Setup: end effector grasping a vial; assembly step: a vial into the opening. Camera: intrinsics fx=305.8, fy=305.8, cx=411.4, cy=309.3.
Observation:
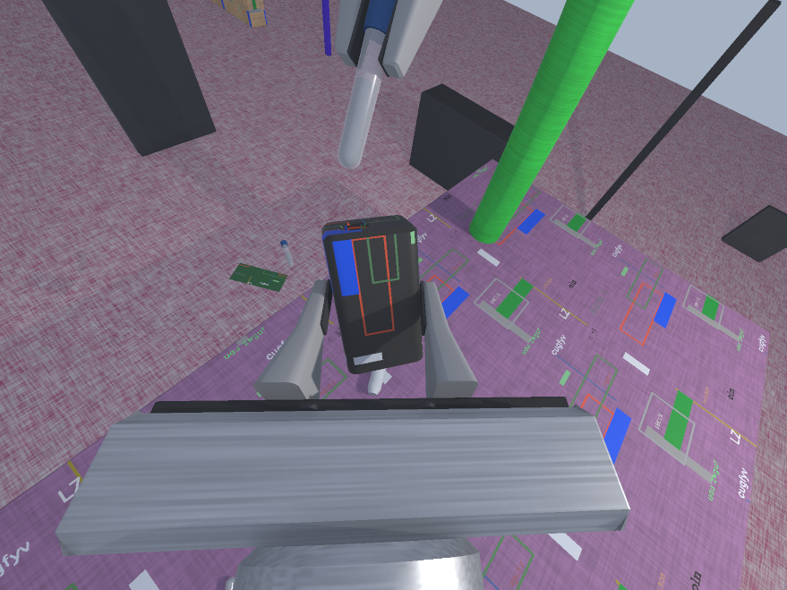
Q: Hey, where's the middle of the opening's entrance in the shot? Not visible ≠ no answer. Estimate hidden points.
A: (354, 226)
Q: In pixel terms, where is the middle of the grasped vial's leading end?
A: (346, 168)
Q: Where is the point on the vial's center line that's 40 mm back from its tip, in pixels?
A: (378, 37)
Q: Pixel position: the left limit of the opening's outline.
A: (339, 227)
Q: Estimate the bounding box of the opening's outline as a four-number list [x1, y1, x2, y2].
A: [339, 222, 368, 229]
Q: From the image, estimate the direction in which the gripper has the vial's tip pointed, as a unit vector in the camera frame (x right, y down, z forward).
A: [-0.32, 0.90, 0.30]
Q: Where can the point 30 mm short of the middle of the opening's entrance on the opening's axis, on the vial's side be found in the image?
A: (341, 139)
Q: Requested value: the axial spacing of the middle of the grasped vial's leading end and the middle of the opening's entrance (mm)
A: 20.8 mm
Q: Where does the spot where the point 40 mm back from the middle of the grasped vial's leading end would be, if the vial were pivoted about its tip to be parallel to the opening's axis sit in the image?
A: (324, 19)
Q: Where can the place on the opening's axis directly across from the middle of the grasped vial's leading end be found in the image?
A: (345, 168)
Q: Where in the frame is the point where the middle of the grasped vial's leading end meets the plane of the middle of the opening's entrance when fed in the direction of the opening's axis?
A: (354, 227)
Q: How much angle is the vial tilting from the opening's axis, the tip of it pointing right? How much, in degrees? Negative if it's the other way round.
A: -23
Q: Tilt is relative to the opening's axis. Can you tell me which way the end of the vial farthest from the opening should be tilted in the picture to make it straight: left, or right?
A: Left
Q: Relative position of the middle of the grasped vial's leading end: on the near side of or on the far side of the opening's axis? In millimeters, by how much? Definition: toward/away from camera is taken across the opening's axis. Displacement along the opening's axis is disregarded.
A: Near side, 1.8 mm
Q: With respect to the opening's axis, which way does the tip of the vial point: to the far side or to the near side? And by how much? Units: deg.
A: Near side, 6°
